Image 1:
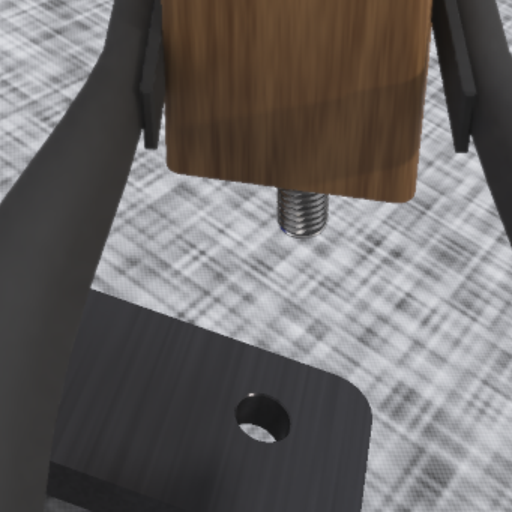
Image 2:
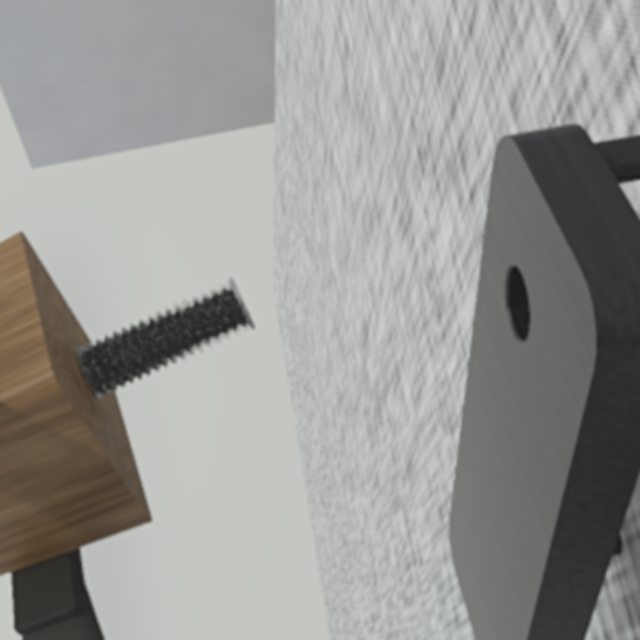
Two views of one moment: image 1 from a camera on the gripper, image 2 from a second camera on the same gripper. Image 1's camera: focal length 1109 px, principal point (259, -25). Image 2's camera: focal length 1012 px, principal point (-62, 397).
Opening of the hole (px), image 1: (263, 417)
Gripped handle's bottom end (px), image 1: (302, 221)
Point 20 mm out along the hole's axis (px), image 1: (299, 323)
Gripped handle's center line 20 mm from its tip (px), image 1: (304, 122)
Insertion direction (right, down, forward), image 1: [-0.26, 0.86, 0.44]
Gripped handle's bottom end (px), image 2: (244, 302)
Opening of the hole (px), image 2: (517, 303)
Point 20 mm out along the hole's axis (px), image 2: (333, 328)
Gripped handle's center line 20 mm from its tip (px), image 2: (106, 365)
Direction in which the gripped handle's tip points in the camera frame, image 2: [0.87, -0.40, -0.29]
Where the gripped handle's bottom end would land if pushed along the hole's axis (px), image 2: (487, 267)
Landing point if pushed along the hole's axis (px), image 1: (252, 357)
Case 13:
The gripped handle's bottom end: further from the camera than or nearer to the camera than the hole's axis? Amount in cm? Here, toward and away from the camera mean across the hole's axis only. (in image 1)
1.08 cm further
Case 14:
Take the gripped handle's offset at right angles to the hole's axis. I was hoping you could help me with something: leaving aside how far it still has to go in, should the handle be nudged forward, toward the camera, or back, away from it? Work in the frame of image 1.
forward
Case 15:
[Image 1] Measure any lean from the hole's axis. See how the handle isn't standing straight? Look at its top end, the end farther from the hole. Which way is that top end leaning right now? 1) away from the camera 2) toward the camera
2
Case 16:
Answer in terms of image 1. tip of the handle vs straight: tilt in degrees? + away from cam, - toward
+11°
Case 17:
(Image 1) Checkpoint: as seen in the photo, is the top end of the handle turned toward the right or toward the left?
left
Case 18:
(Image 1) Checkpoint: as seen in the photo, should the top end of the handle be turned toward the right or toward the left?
right
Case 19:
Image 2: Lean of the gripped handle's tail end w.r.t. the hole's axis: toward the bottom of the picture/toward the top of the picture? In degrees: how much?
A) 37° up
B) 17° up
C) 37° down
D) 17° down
D
